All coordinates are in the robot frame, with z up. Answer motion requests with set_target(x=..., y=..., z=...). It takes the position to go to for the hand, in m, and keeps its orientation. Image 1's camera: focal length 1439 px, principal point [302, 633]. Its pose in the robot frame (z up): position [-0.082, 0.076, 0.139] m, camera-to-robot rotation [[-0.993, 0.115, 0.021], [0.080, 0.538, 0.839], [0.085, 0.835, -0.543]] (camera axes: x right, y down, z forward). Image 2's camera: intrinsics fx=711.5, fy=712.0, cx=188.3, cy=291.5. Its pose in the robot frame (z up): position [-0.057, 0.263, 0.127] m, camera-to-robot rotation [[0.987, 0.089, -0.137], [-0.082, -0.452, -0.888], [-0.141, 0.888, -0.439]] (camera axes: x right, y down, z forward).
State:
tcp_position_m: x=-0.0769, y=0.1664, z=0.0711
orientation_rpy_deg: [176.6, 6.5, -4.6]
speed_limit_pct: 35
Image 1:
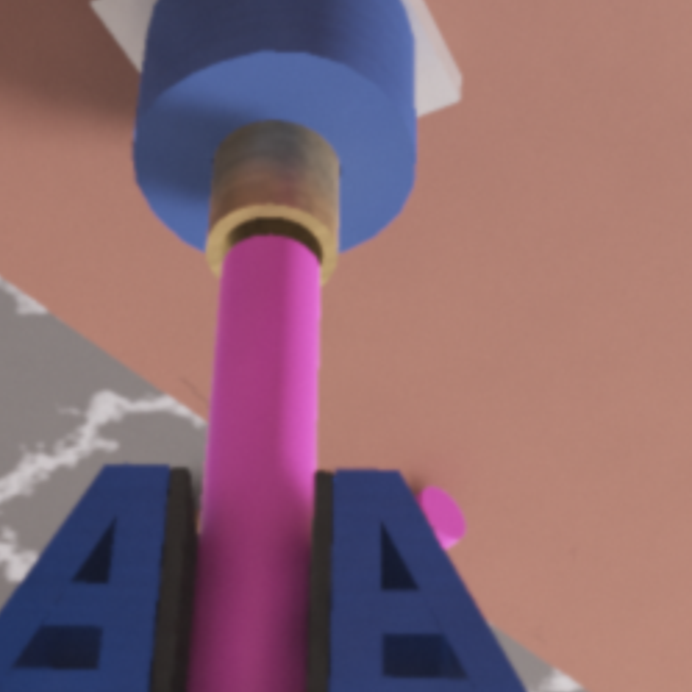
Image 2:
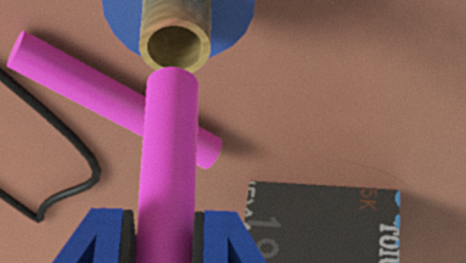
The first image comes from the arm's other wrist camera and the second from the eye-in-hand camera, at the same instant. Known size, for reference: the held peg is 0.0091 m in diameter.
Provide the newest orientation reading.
[176.6, 6.5, -4.6]
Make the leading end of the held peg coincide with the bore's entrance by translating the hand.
set_target(x=-0.0772, y=0.1694, z=0.0653)
